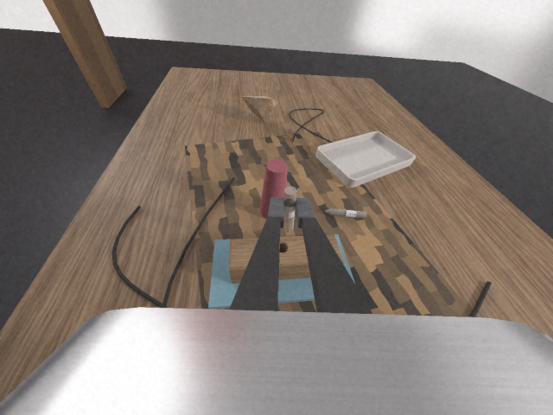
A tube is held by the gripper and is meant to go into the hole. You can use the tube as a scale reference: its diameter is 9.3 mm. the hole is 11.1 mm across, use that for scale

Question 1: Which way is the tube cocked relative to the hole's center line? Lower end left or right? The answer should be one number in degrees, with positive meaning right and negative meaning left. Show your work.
Lower end at (288, 231)
50 mm back along its center line: (290, 196)
If it were straight, that would be at (296, 196)
The difference has a component of 5.8 px left
At about 1.29 px/mm, that's 5.8 / 1.29 = 4.5 mm
Its top leans asin(4.5 / 50) = 5° that way, so its lower end points right
=> 5
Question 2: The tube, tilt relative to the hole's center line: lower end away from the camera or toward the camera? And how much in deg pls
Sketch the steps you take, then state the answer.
If it were straight, the tube would be seen about 35° from end-on
It's seen about 33° from end-on
Its top leans 35 - 33 = 2° toward the camera, so its lower end points away from the camera
=> 2° away
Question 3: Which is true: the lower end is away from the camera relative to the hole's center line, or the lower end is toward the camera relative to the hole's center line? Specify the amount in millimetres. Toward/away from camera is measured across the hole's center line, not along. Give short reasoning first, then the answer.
Lower end at (288, 231), hole at (282, 247)
Gap along the axis ≈ 12.2 mm
Pushed straight in, it lands at (286, 238)
Its miss has a component of 9.2 px away from the camera
Scale that way ≈ 0.87 px/mm
Offset = 9.2 / 0.87 = 10.6 mm
=> 10.6 mm away
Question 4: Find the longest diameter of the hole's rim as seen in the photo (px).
11
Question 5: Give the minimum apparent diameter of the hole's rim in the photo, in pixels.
10
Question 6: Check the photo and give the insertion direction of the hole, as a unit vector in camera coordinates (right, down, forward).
[-0.08, 0.65, 0.76]
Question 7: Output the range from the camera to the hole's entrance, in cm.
20.5 cm
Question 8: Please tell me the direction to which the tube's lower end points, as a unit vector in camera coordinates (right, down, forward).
[0.01, 0.64, 0.77]
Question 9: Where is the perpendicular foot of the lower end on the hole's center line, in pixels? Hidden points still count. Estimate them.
(283, 240)
